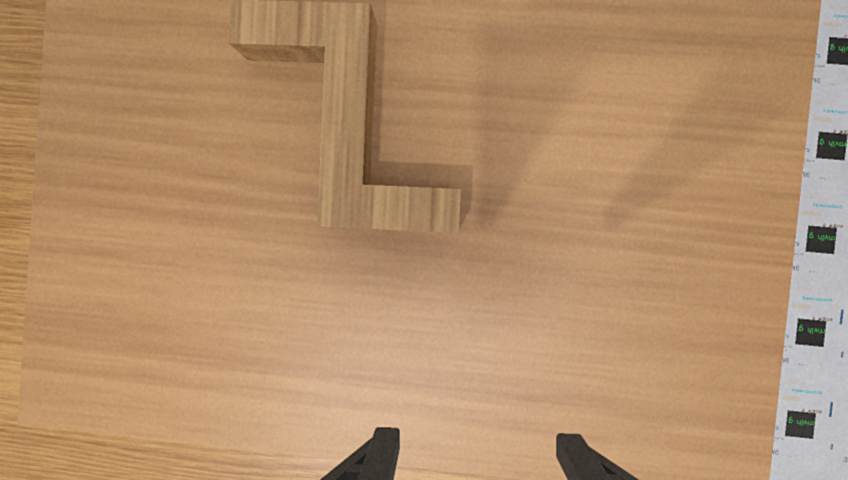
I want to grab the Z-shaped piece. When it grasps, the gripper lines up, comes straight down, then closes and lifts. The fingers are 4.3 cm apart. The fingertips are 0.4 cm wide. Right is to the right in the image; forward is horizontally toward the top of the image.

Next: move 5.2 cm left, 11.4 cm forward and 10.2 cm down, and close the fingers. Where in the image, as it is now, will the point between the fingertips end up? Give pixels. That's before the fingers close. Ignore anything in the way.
(357, 118)

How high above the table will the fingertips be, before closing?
1.0 cm

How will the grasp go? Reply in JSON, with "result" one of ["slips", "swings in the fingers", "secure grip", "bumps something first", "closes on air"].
{"result": "secure grip"}

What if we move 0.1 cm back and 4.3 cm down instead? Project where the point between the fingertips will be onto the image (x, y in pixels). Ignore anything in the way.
(468, 391)

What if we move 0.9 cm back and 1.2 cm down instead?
(474, 454)

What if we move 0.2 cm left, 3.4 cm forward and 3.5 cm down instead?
(464, 301)
